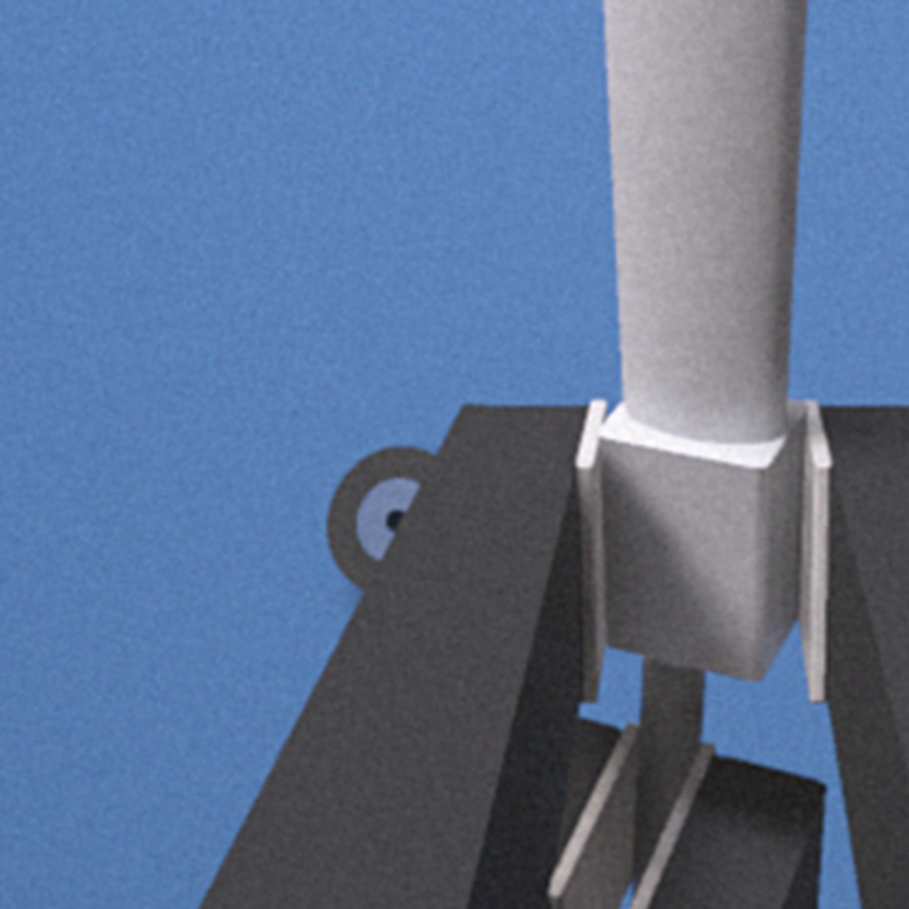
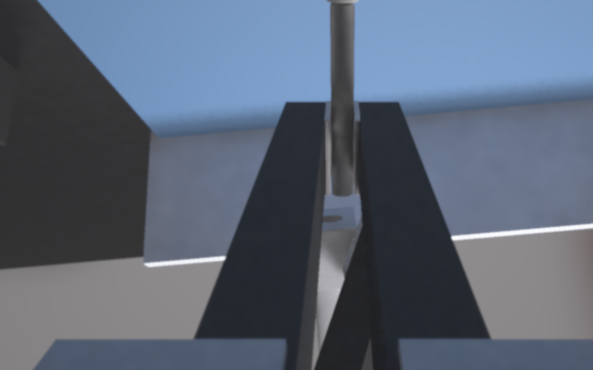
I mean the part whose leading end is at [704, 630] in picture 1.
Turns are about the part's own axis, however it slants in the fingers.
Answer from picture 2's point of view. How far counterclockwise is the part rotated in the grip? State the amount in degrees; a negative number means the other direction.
21

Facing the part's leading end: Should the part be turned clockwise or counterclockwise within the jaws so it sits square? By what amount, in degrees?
21° clockwise

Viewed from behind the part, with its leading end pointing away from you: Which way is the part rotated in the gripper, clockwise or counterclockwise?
clockwise
